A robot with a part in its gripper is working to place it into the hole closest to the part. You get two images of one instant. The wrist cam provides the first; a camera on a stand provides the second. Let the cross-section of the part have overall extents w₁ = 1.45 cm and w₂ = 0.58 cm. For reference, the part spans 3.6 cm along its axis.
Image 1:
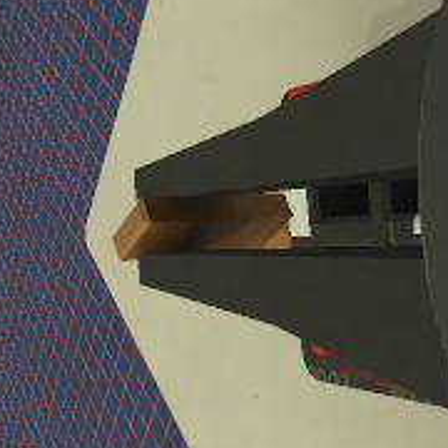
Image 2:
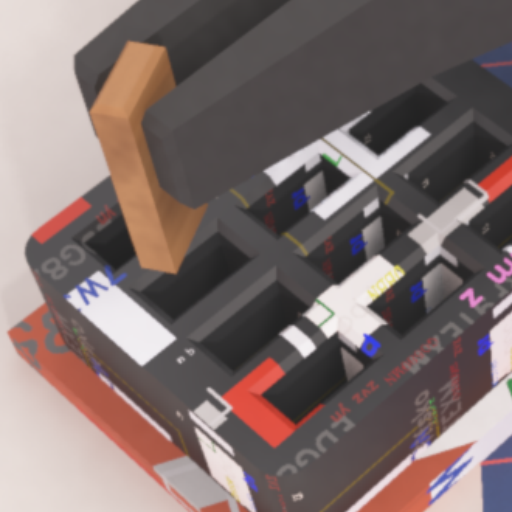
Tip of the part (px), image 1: (274, 222)
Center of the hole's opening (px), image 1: (337, 197)
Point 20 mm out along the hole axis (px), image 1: (263, 205)
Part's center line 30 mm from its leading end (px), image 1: (152, 228)
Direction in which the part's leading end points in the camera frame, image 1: [0.84, -0.01, 0.54]
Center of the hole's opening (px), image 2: (194, 270)
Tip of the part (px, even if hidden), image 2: (176, 239)
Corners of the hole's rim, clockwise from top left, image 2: (138, 286), (216, 226), (249, 253), (171, 315)
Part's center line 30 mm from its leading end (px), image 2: (135, 103)
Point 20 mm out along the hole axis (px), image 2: (170, 194)
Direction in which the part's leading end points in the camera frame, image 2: [0.02, 0.55, 0.83]
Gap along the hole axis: 15.2 mm
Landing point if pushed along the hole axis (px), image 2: (194, 295)
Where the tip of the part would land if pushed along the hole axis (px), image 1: (329, 216)

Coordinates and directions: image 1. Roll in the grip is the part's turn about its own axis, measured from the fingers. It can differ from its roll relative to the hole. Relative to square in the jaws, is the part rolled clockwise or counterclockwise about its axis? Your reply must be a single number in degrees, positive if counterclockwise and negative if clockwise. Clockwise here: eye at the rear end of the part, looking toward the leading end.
29

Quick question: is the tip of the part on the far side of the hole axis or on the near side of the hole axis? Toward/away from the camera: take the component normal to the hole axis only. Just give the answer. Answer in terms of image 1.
Far side

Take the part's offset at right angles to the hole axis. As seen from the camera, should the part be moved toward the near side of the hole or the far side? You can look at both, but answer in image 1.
near

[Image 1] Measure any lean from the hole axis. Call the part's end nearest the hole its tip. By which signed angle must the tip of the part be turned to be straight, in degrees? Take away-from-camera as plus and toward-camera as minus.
-2°

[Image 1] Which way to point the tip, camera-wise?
Toward the camera.

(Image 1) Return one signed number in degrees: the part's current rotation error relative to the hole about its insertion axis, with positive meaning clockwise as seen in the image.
-29

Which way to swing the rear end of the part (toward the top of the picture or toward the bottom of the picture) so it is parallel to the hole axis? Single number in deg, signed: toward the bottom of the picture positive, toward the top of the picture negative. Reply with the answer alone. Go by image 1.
3

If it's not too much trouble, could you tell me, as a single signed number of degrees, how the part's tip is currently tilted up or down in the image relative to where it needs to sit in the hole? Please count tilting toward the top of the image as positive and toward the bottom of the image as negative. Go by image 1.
-3°
